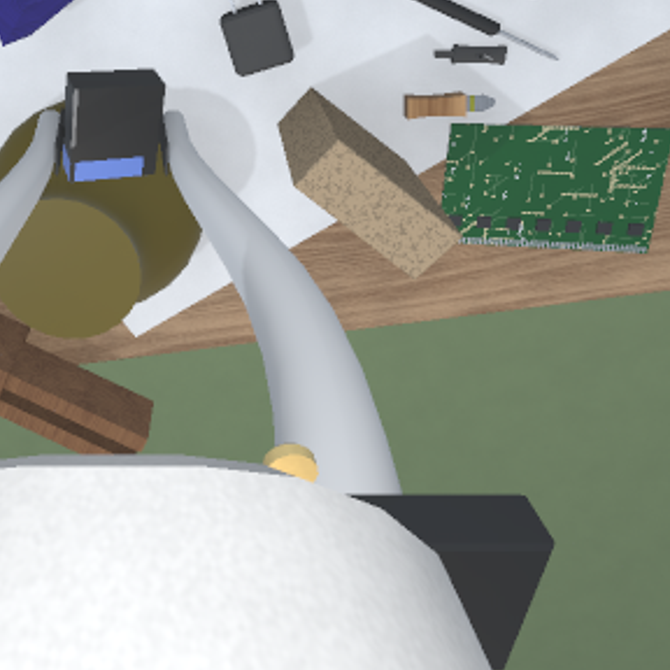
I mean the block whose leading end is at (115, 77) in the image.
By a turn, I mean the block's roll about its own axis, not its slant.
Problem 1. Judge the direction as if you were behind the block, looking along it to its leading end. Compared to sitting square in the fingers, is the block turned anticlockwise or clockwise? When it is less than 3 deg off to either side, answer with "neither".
Clockwise
